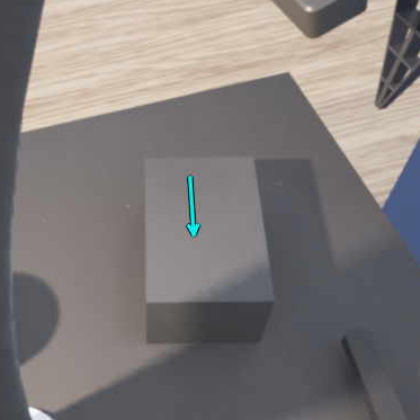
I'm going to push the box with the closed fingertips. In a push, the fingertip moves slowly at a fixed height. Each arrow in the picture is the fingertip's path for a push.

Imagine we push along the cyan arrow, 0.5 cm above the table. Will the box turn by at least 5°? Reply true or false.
false

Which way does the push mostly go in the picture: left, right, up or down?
down

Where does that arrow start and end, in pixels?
From [190, 177] to [193, 234]
